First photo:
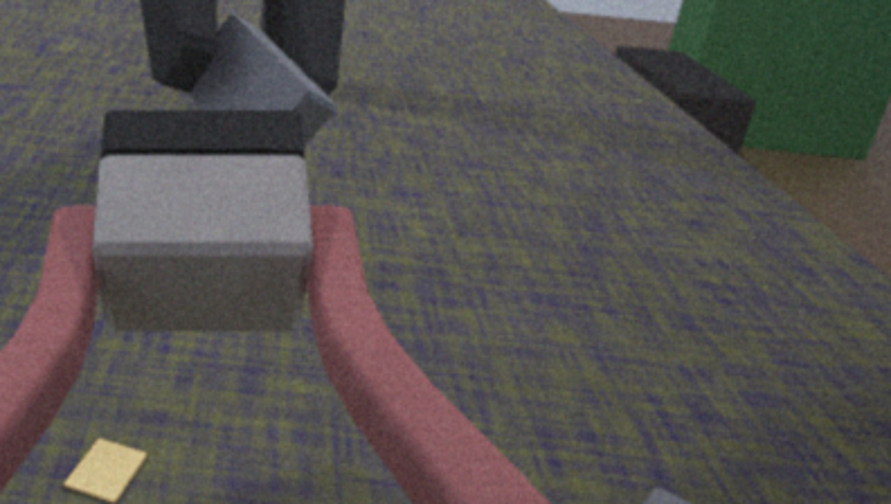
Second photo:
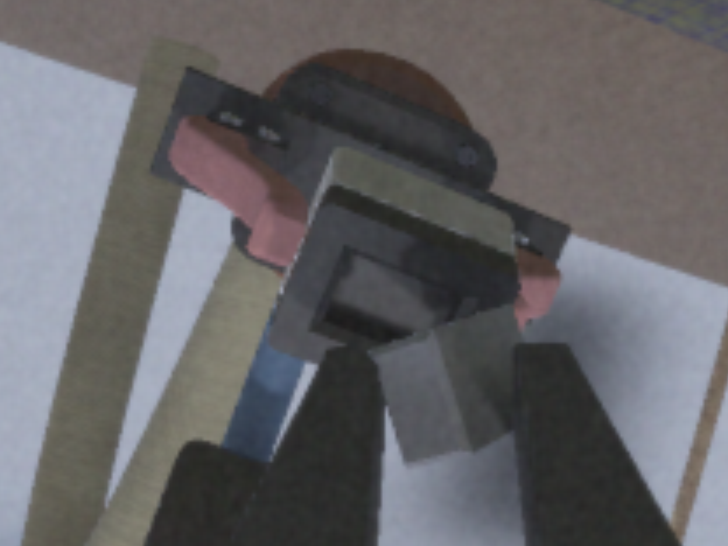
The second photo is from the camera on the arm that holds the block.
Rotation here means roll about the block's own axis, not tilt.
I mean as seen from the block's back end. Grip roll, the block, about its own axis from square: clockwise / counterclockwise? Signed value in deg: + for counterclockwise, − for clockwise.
18
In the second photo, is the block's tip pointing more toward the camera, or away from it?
away
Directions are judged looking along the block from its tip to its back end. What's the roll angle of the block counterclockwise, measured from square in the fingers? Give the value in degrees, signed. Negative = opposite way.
-18
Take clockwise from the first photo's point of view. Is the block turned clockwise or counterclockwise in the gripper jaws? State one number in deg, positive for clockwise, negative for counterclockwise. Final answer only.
18
